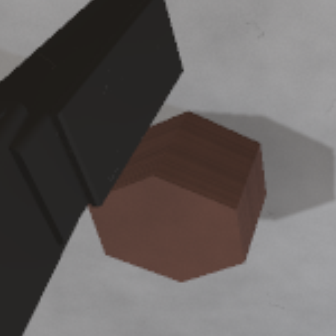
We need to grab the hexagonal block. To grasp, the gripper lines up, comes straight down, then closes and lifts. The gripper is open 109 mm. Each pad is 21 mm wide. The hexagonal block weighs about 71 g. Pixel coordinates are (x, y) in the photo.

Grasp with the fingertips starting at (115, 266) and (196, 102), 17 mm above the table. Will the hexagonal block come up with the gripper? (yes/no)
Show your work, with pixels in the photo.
Way in: clear.
The fingers overlap it by 15 mm from their tips.
Width at the pads: 53 mm
Once gripped, the pads press on it head-on.
Weight: about 71 g
Center of mass: (185, 197), 12 mm horizontally from the middle of where it's gripped
The pads can hold that.
Answer: yes
